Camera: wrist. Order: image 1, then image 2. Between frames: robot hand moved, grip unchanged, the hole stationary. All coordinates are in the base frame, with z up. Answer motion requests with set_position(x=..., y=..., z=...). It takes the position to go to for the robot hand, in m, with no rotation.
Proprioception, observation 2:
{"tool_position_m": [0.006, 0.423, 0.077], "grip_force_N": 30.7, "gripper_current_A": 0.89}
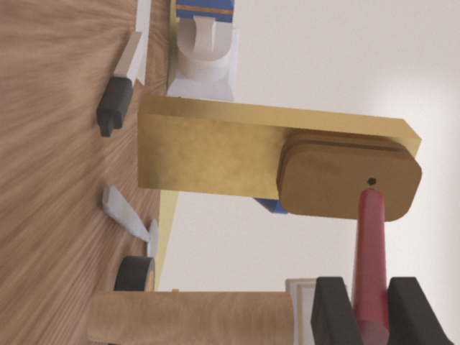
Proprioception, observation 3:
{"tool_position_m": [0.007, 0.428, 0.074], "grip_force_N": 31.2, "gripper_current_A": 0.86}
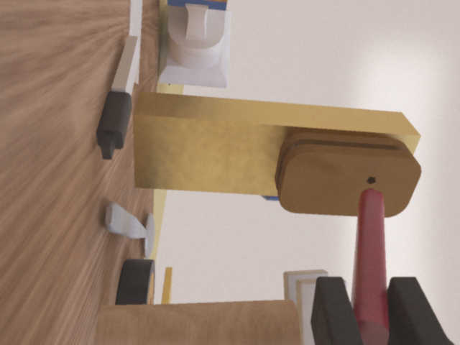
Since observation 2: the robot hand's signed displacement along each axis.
[0.001, 0.005, -0.003]

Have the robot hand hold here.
set_position(x=0.007, y=0.428, z=0.074)
